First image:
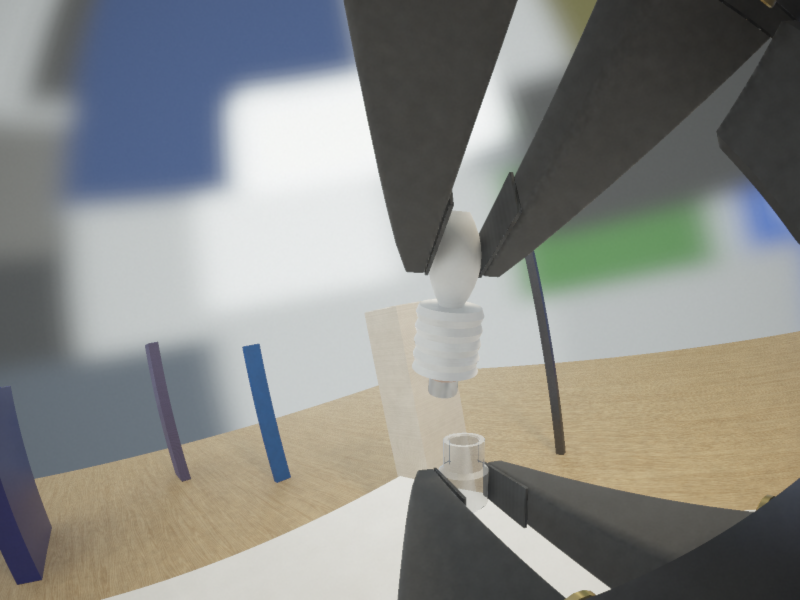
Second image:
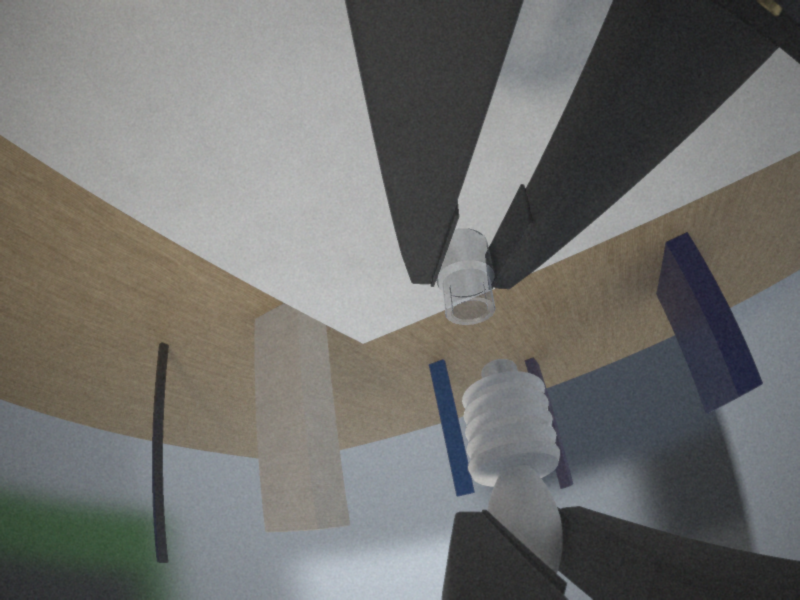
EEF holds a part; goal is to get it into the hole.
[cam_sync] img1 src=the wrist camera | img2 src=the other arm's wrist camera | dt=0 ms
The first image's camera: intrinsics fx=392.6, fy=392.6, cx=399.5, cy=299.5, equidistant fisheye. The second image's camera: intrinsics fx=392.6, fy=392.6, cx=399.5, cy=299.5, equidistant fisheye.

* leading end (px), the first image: (442, 392)
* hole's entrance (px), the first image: (463, 439)
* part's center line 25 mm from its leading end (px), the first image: (450, 314)
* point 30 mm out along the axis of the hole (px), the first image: (463, 345)
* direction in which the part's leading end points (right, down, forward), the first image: [-0.06, 0.98, 0.20]
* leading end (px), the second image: (499, 369)
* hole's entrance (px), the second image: (470, 311)
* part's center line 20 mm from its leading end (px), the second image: (511, 440)
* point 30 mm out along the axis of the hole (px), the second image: (484, 422)
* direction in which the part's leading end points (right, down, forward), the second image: [0.02, -0.67, 0.74]
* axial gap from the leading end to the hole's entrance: 15.6 mm
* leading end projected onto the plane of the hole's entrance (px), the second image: (490, 317)
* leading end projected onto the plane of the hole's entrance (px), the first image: (442, 439)
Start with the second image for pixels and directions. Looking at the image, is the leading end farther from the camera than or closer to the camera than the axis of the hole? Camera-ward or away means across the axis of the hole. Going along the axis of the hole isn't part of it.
farther
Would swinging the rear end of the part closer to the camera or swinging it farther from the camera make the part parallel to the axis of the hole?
farther
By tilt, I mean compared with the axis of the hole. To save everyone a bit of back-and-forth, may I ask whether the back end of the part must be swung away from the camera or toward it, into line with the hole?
Away
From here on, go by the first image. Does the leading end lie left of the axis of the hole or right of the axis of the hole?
left
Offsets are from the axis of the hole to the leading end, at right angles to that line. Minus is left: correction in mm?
6.7 mm
